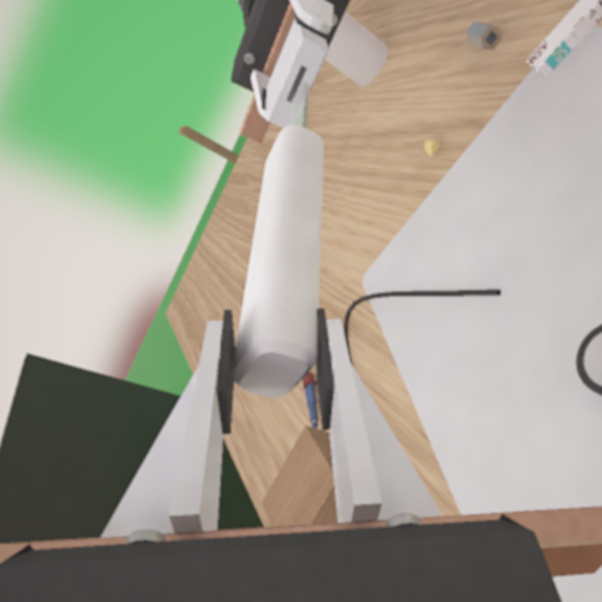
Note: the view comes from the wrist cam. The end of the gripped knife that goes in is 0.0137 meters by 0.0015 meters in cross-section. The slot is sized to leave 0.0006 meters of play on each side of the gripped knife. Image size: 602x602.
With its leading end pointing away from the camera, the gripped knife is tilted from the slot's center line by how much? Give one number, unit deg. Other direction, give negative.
-7
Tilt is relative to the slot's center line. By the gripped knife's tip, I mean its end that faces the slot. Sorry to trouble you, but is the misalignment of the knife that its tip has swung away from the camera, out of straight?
No
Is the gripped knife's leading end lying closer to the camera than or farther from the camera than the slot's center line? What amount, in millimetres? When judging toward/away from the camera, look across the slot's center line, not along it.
closer, 0.3 mm
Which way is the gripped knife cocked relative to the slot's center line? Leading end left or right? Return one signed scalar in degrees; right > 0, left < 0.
+6
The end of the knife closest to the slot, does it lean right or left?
It leans right.
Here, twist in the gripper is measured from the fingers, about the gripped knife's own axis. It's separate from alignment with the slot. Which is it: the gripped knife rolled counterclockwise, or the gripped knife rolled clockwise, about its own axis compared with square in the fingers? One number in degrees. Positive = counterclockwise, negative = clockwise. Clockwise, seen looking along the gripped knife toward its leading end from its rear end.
-24
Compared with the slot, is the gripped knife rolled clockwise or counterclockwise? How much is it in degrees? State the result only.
0°
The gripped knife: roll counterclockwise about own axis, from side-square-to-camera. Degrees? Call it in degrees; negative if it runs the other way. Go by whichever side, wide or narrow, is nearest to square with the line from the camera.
-20
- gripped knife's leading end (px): x=301, y=89
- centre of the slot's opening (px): x=296, y=84
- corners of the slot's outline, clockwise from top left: x=301, y=64, x=307, y=68, x=291, y=103, x=285, y=100
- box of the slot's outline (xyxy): [285, 64, 307, 103]
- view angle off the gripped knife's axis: 26°
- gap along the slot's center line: 7.7 mm
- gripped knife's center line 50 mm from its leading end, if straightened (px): x=308, y=144
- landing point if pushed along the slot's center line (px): x=300, y=83
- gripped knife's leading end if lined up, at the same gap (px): x=297, y=91
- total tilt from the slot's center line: 9°
